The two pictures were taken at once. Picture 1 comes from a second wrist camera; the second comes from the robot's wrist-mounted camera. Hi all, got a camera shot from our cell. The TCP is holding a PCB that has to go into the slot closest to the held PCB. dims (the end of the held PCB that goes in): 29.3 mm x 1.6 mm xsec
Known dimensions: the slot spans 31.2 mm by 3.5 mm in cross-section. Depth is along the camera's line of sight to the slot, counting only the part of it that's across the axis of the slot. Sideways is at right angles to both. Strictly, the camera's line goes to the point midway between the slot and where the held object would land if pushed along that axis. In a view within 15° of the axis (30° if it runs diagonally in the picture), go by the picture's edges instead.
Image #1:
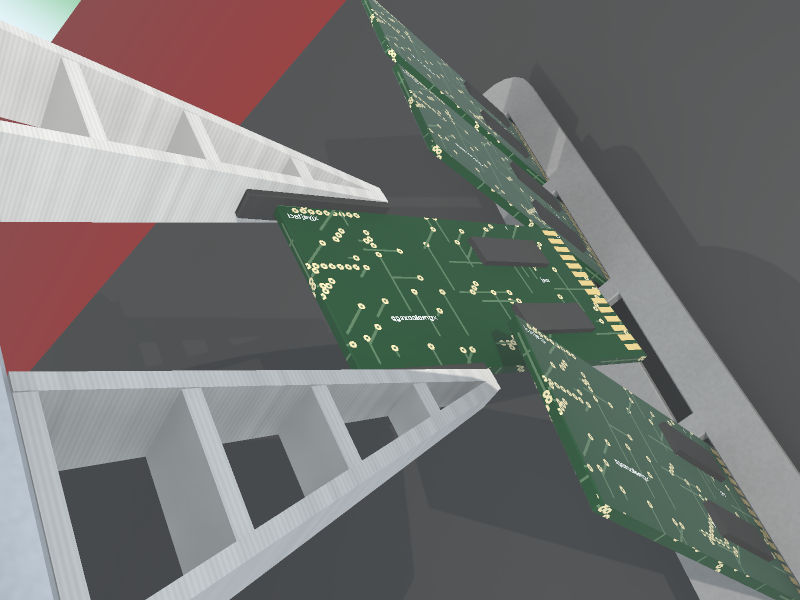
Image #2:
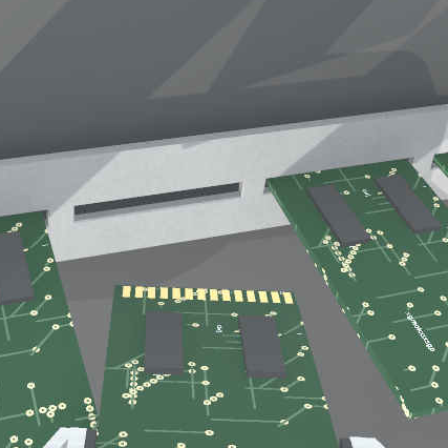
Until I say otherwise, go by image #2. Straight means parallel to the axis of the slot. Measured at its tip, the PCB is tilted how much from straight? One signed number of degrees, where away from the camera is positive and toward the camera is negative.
+23°
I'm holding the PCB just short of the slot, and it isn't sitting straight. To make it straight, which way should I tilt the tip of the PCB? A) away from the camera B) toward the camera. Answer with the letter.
B
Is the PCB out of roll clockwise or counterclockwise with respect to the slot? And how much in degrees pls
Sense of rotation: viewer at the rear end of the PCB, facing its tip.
clockwise, 2°
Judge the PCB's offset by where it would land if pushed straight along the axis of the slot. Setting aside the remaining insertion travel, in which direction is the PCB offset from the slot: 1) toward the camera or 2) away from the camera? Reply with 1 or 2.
2
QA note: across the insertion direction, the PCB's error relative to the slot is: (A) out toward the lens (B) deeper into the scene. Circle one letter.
B
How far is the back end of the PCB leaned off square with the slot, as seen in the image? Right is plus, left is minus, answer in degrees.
-9°
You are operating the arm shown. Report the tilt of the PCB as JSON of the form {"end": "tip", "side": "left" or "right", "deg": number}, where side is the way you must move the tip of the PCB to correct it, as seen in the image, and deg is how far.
{"end": "tip", "side": "left", "deg": 9}
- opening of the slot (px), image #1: (644,353)
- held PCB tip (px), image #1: (595,292)
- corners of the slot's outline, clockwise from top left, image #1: (604,303), (618,293), (691,412), (675,423)
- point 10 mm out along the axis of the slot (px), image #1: (616,332)
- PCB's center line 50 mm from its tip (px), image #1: (364,289)
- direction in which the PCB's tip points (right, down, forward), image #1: [0.77, 0.00, 0.64]
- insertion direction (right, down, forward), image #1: [0.69, 0.42, 0.60]
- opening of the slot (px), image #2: (161,201)
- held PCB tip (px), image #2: (204,292)
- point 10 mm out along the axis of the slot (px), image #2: (177,239)
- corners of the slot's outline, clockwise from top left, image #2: (74,206), (243,182), (241,197), (74,222)
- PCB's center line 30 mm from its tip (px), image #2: (214,403)
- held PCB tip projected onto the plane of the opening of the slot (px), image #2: (169,213)
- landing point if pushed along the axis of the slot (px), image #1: (654,337)
